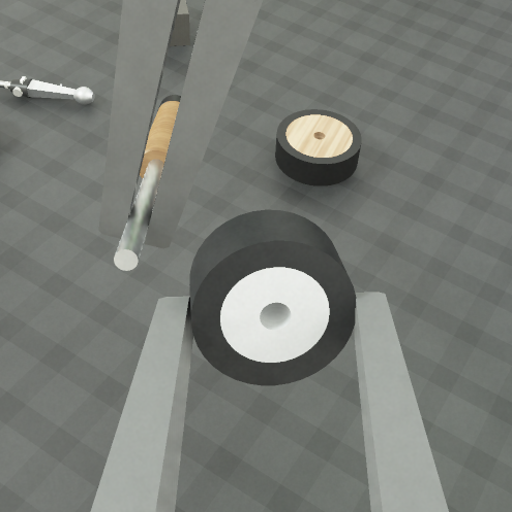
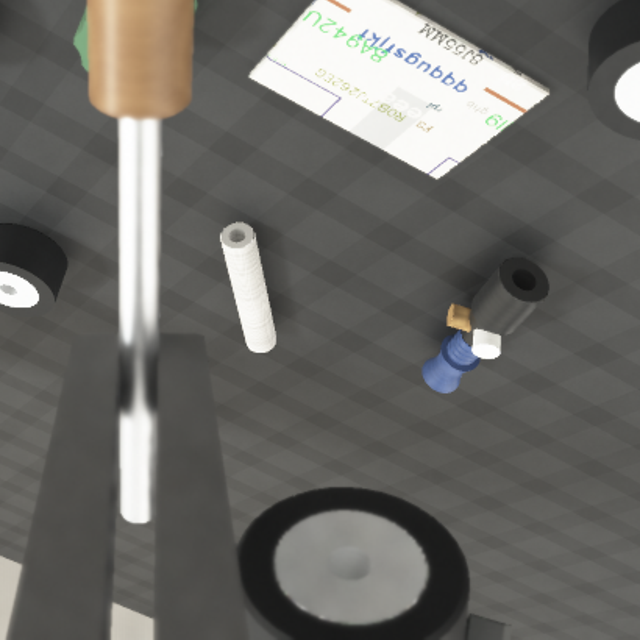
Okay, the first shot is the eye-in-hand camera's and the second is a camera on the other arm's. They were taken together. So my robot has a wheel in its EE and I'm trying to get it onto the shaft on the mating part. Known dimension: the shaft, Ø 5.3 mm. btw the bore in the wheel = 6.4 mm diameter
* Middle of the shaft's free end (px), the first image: [125, 260]
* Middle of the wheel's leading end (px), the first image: [266, 278]
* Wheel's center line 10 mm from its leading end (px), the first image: [271, 300]
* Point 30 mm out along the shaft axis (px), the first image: [102, 330]
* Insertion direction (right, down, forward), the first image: [-0.08, -0.40, 0.91]
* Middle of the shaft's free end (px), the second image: [138, 510]
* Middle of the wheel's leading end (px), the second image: [349, 563]
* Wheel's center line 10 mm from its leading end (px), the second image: [348, 612]
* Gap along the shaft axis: 4.3 mm
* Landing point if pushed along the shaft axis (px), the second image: [352, 542]
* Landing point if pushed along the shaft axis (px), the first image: [265, 269]

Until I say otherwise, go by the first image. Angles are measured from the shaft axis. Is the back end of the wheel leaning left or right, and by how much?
Right, 5°

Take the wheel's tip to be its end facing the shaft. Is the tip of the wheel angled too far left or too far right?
Too far left
